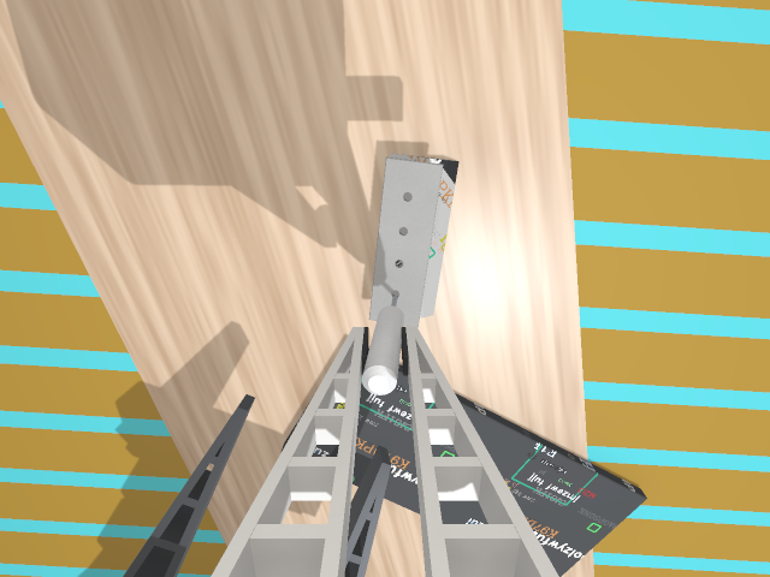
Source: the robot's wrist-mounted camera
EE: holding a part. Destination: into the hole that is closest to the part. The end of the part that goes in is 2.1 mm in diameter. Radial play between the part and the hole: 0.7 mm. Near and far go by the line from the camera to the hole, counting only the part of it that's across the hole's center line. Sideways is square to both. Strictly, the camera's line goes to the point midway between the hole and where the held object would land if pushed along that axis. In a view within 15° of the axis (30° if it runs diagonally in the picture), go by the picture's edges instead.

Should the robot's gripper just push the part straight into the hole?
No. Tilt the part's back end 6 degrees left, pivoting on its leading end. Then push it straight in.
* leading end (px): (395, 295)
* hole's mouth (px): (395, 294)
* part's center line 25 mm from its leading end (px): (390, 321)
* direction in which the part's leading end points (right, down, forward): [0.09, -0.37, 0.92]
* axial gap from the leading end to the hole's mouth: 0 mm
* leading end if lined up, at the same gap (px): (395, 294)
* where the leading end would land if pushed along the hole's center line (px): (395, 295)
